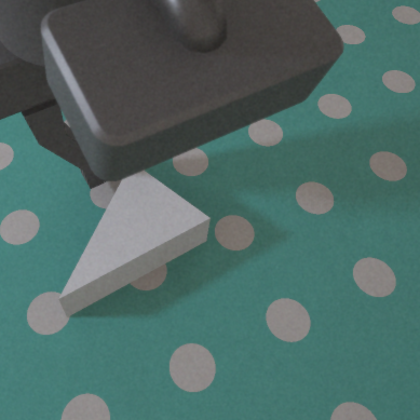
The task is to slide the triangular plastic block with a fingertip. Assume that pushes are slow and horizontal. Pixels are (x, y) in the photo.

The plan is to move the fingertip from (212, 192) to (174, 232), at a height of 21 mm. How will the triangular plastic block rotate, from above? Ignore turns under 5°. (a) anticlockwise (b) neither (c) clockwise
c
